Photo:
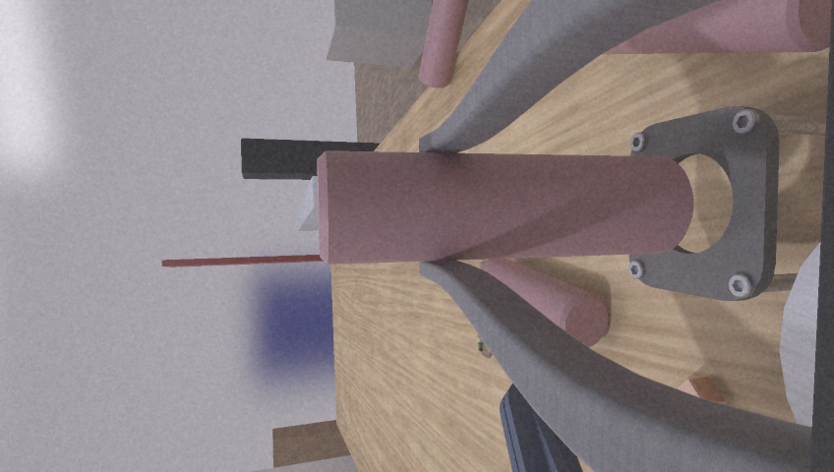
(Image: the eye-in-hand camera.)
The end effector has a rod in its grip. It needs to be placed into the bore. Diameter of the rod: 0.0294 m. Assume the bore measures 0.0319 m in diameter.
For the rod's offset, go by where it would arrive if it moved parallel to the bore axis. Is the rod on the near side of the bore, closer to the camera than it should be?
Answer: Yes
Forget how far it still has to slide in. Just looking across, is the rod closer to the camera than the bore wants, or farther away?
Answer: closer
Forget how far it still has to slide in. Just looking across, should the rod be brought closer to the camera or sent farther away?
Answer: farther away
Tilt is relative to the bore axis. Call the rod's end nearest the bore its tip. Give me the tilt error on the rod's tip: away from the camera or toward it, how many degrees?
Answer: Toward the camera, 5°
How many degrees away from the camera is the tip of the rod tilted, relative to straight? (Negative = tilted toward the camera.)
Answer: -5°
